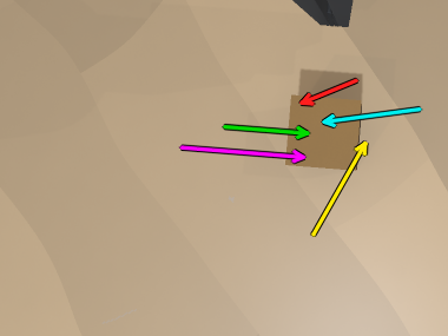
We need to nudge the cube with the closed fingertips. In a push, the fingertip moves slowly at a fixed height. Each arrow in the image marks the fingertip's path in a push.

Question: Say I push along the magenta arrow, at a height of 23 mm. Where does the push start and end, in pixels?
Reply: From (181, 147) to (303, 157)

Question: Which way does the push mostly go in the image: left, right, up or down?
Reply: right

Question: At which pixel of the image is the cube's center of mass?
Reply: (326, 135)

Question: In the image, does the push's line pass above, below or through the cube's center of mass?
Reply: Below it

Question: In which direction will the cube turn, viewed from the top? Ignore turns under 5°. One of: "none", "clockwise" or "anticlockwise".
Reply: anticlockwise
